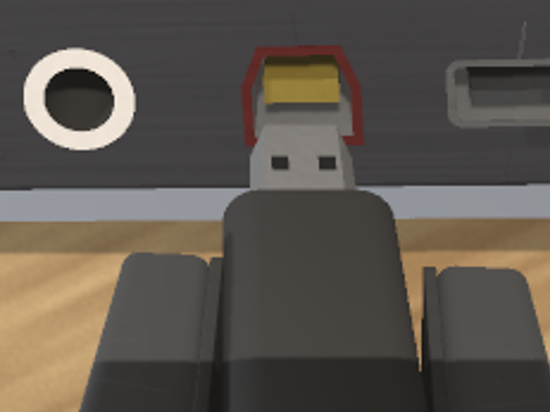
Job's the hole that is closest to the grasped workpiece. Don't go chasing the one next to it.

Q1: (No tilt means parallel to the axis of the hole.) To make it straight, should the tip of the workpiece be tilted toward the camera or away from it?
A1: The tip should be tilted 2° toward the camera.
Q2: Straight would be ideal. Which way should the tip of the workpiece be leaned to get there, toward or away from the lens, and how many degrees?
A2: Toward the lens, 2°
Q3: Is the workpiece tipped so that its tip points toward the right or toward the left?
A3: Its tip points toward the left.
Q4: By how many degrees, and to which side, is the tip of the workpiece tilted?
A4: 4° to the left
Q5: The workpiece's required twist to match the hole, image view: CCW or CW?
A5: CCW
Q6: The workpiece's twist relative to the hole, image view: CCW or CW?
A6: CW
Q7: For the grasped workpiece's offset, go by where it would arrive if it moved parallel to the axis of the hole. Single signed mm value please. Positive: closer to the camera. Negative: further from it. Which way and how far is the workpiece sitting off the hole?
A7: 0.7
